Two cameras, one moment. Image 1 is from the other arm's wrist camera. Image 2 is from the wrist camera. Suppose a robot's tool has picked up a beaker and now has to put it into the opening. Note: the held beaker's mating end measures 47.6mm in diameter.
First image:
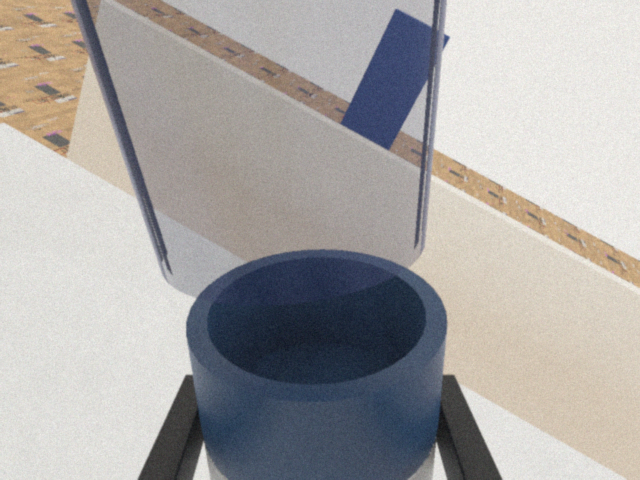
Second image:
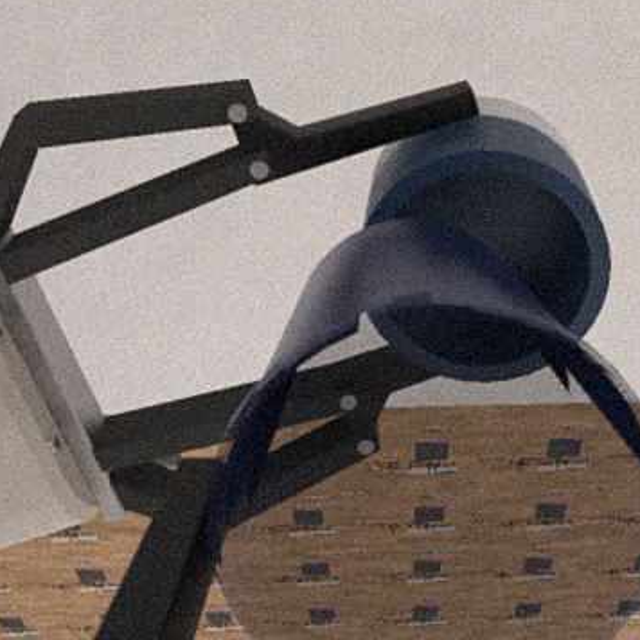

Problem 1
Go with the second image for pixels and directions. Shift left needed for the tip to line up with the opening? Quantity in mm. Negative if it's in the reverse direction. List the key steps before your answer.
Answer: Tip at (409, 327), opening at (483, 271)
Gap along the axis ≈ 25.6 mm
Pushed straight in, it lands at (412, 276)
Its miss has a component of 70.6 px left
Scale that way ≈ 4.29 px/mm
Offset = 70.6 / 4.29 = 16.5 mm
Answer: -16.5
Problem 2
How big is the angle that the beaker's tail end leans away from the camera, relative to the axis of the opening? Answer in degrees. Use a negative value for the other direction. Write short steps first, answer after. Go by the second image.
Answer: Tip at (409, 327)
50 mm back along its center line: (428, 444)
If it were straight, that would be at (401, 469)
The difference has a component of 23.6 px toward the camera
At about 5.23 px/mm, that's 23.6 / 5.23 = 4.5 mm
Its tail end leans asin(4.5 / 50) = 5° that way, so its tip points away from the camera
Answer: -5
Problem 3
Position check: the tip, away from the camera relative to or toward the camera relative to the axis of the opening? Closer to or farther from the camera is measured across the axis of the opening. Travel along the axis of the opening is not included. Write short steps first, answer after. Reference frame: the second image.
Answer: The second image: tip at (409, 327), opening at (483, 271)
The first image: tip at (293, 244), opening at (316, 309)
Let g be the gap along the axis, d the offset away from the second image's camera, and s the offset to the right in the second image
s ≈ -16.5 mm
In the second image it looks 10.2 mm out along the axis: 0.41 g + 0.91 d + 0.08 s = 10.2
In the first image it looks 12.1 mm out along the axis: 0.82 g - 0.16 d + 0.54 s = 12.1
Solving: g = 25.8 mm, d = 1.0 mm
Answer: away
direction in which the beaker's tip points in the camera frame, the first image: [0.09, 0.93, 0.35]
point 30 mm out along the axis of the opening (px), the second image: (489, 331)
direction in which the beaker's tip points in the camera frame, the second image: [-0.05, -0.26, 0.96]
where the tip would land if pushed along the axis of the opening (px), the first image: (299, 355)
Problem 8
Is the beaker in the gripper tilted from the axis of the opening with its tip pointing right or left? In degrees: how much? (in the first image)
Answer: right, 3°
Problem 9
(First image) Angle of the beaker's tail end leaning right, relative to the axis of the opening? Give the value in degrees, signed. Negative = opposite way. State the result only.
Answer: -3
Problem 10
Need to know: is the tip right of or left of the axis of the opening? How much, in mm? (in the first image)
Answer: left, 4.1 mm
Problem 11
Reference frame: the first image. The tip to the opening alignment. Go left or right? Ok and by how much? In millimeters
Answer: right, 4.1 mm
